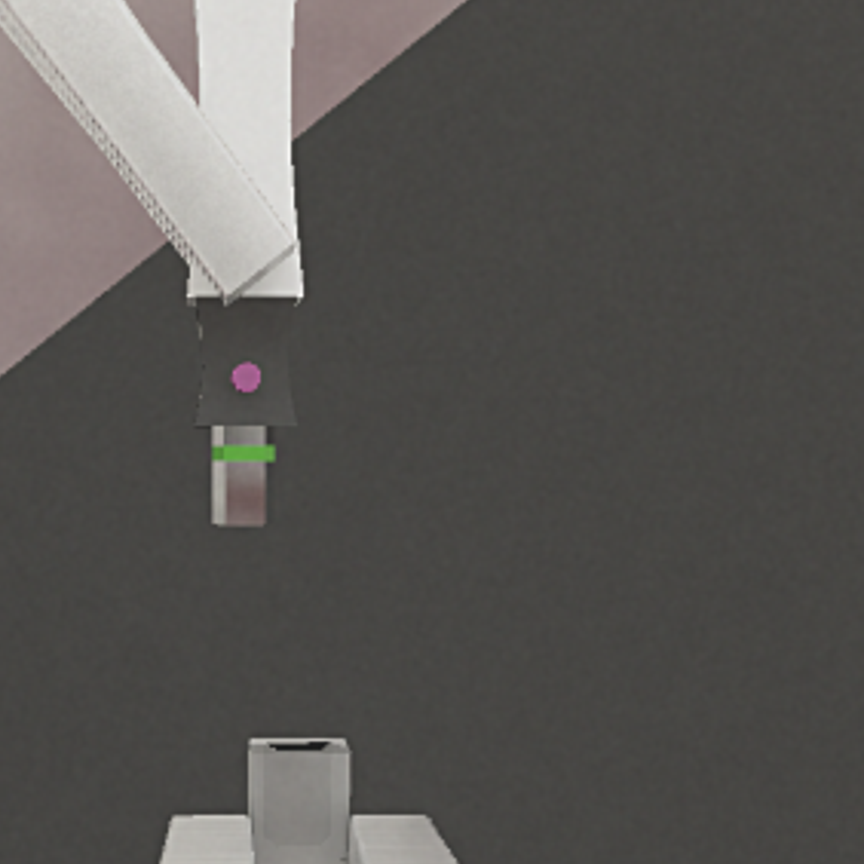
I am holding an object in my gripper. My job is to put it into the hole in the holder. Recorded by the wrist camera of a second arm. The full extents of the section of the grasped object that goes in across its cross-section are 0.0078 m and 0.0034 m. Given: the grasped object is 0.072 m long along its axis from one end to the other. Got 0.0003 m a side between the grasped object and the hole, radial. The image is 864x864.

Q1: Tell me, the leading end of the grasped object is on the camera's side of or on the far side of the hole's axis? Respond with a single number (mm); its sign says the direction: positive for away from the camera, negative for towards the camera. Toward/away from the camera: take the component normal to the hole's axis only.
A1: 6.1

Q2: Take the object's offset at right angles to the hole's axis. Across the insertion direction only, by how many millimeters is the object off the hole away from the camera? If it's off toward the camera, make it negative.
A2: +6.1 mm

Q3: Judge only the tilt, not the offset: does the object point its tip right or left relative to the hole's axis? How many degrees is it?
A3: 0.0°

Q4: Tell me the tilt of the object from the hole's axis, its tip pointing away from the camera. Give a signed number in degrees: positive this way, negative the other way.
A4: 0.0

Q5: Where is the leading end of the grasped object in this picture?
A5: (243, 524)

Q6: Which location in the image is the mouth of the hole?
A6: (298, 746)

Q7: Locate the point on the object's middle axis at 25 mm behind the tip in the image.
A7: (244, 320)

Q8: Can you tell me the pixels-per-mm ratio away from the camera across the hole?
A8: 2.0

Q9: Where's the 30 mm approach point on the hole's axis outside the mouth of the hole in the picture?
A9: (300, 503)

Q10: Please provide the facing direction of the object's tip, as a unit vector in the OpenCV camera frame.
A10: [0.00, 0.99, 0.16]

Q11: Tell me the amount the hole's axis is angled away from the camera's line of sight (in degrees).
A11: 75.4

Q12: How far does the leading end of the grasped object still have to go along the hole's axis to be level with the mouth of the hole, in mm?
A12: 27.0 mm

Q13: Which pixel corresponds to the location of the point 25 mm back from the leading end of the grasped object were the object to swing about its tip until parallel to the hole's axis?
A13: (244, 320)

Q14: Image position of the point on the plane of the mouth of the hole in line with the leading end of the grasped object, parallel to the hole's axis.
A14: (243, 733)

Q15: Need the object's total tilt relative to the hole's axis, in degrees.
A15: 0.0
